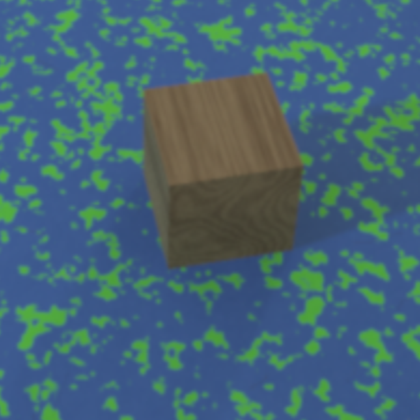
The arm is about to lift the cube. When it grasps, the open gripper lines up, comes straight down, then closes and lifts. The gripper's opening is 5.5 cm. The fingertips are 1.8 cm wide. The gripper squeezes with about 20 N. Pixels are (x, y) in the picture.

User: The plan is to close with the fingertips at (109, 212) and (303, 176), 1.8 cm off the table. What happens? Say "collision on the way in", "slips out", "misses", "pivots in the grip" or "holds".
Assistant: holds
